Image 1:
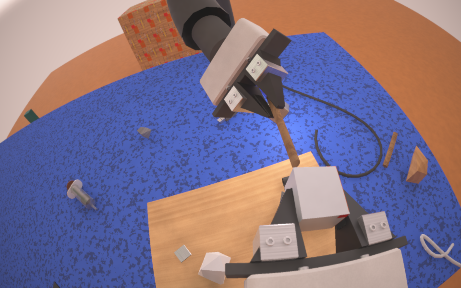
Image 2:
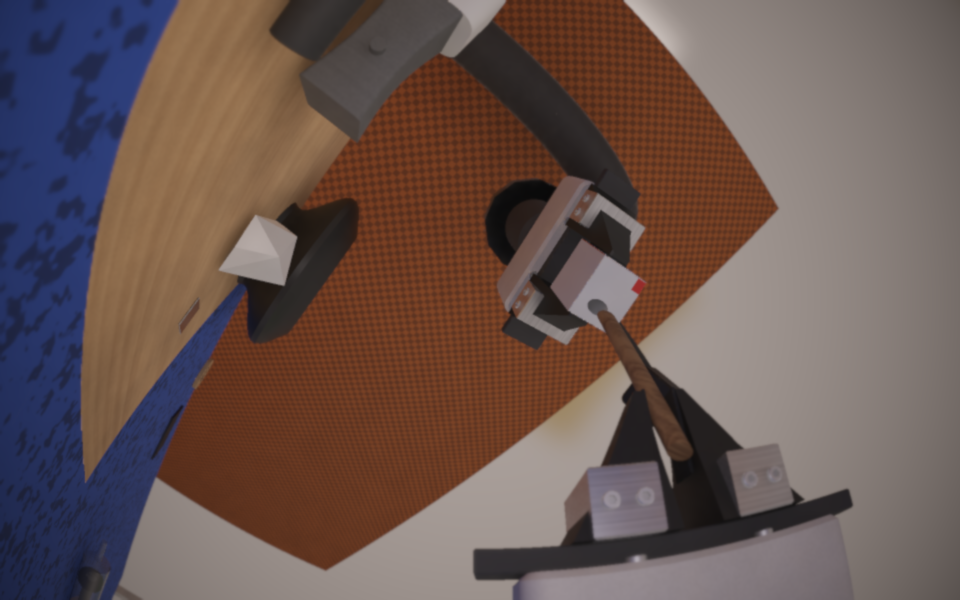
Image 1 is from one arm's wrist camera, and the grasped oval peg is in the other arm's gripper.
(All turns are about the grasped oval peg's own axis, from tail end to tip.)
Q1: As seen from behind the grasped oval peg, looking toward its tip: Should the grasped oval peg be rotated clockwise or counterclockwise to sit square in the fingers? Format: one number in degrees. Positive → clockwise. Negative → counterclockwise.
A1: -32

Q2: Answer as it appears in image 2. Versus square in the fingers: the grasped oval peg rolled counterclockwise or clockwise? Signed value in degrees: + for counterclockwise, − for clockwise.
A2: -32

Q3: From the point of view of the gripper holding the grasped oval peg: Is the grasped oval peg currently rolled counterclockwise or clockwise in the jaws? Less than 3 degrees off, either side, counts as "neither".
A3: clockwise
